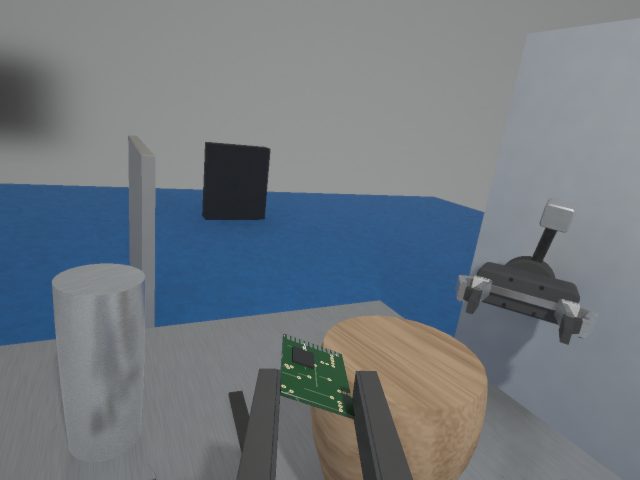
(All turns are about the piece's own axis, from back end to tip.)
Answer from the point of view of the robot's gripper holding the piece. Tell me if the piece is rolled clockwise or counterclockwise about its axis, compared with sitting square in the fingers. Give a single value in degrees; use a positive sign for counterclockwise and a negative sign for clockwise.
-19
